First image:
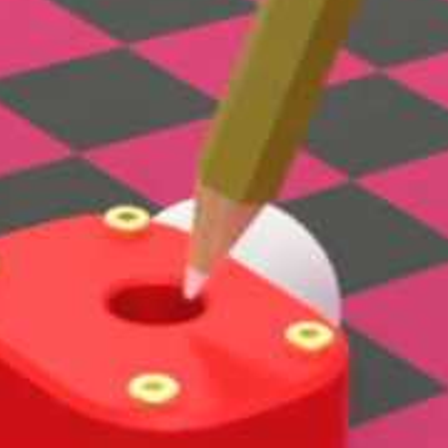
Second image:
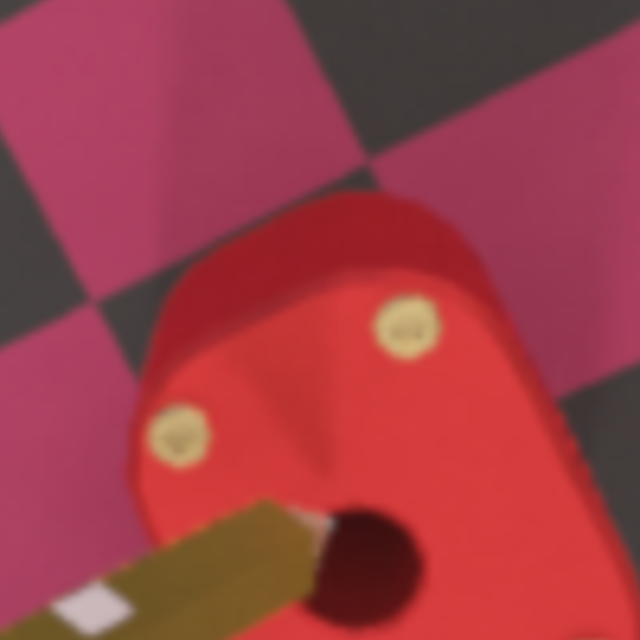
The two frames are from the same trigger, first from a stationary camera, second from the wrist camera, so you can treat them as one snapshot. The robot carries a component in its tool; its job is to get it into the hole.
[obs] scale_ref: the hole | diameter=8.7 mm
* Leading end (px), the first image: [189, 295]
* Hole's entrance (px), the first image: [156, 300]
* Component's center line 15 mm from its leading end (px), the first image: [248, 151]
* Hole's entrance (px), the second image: [354, 571]
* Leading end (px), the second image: [323, 520]
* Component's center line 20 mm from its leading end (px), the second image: [216, 580]
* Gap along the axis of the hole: 2.7 mm
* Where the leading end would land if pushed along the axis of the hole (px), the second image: [323, 511]
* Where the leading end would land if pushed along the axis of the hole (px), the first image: [189, 322]
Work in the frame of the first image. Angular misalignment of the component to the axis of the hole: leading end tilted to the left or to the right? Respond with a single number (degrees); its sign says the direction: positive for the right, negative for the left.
-19
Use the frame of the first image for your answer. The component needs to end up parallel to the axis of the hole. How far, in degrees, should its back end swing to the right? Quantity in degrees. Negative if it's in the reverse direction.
-19
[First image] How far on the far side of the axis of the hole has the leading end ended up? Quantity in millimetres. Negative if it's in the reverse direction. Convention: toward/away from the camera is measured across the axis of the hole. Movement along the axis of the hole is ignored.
-3.9
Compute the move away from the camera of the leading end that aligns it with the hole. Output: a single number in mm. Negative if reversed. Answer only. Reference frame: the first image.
3.9
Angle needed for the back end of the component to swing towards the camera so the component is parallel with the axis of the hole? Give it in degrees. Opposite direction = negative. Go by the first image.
1
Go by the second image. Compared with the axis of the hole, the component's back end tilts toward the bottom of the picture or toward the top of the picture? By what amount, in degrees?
0°
